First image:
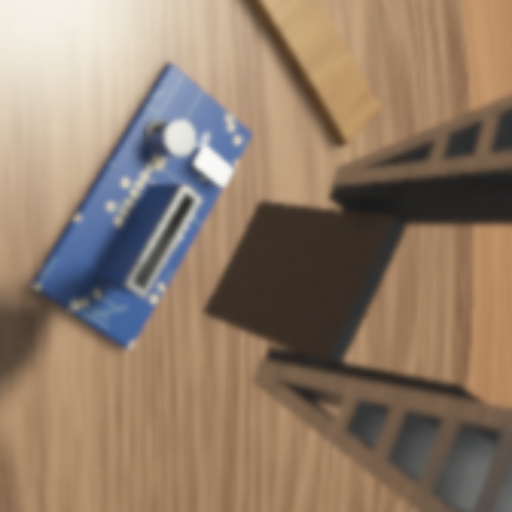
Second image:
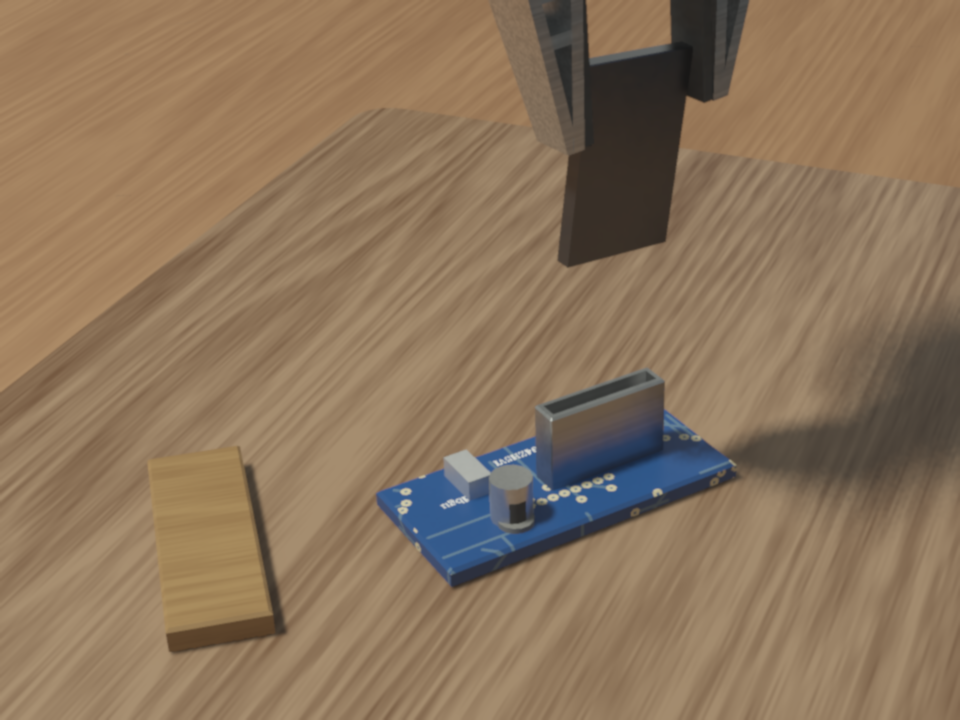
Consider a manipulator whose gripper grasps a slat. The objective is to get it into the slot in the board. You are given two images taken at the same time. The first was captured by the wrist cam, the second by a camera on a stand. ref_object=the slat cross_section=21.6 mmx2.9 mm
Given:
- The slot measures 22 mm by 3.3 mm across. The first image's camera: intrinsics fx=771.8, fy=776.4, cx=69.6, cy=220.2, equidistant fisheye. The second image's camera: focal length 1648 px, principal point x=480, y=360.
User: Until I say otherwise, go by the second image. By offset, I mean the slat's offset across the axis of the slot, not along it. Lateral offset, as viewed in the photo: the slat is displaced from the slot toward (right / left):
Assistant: Right
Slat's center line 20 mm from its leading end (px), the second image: x=625, y=143
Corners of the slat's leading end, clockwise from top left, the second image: x=556, y=261, x=654, y=236, x=665, y=242, x=567, y=268
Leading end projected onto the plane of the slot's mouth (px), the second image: x=611, y=388

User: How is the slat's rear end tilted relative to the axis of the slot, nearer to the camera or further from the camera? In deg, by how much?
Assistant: 1 degree further

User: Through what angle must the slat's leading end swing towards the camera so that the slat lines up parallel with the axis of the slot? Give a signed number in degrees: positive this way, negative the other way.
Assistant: -1

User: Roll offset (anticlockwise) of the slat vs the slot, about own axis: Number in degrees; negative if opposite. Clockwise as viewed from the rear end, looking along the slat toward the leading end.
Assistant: 5

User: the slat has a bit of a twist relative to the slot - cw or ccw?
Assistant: ccw
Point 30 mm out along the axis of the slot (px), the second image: x=600, y=242
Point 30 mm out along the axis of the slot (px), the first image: x=252, y=248
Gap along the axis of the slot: 27.4 mm
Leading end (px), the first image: x=237, y=259
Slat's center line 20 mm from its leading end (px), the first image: x=302, y=276
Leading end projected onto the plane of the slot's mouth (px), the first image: x=159, y=250
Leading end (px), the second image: x=612, y=252
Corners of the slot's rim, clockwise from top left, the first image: x=185, y=190, x=196, y=199, x=143, y=290, x=131, y=282
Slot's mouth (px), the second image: x=600, y=392

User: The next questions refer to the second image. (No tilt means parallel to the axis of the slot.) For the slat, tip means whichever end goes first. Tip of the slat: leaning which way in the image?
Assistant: Left

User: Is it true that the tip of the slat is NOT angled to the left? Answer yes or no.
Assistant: no
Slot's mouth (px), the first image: x=165, y=240

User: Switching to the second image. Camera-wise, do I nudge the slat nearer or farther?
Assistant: nearer

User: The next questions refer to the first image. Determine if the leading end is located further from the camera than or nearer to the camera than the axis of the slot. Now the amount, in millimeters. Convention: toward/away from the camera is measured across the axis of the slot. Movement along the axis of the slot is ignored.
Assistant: 1.1 mm nearer

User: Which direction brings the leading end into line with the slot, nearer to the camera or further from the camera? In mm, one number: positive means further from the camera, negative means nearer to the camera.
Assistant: 1.1
